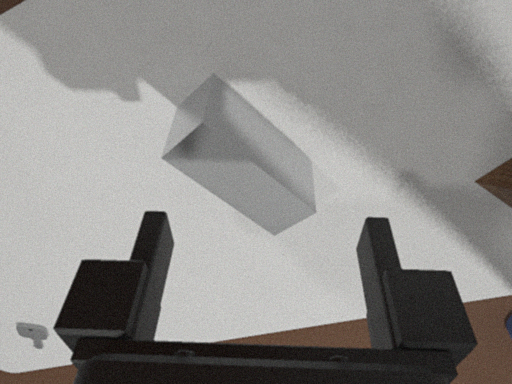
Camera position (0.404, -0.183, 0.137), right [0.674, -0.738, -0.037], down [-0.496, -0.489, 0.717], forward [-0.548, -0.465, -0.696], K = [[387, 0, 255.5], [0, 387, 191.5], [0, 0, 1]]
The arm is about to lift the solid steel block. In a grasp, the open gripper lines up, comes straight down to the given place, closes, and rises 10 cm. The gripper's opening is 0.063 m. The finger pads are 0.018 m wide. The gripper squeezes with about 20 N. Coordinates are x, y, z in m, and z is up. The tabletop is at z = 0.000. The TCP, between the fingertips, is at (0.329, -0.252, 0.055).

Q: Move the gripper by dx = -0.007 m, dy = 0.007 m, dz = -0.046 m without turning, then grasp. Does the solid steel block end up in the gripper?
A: Yes.

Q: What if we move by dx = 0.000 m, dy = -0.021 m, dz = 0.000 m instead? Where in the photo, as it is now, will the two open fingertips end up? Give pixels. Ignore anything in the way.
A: (220, 252) and (395, 257)

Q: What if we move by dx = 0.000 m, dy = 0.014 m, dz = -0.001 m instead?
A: (135, 205) and (332, 210)

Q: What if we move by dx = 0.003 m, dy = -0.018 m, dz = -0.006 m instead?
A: (220, 230) and (394, 235)

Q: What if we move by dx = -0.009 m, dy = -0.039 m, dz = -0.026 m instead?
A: (246, 228) and (389, 233)
